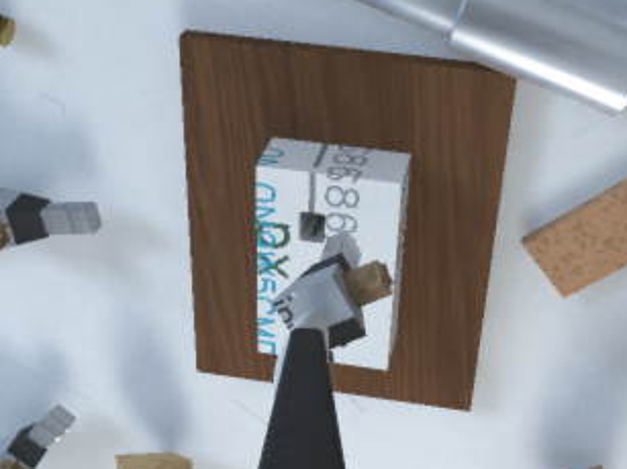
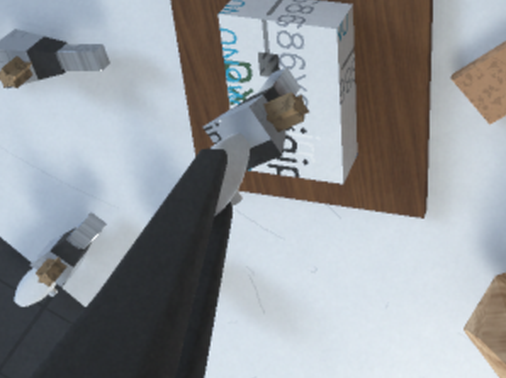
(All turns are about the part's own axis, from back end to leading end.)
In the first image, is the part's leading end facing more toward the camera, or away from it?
Away
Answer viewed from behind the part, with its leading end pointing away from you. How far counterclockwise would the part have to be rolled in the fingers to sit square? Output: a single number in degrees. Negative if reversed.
-31
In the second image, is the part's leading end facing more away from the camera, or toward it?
Away
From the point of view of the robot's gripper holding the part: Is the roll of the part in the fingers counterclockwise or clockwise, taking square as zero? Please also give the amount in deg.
Counterclockwise, 31°
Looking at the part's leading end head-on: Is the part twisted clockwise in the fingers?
Yes
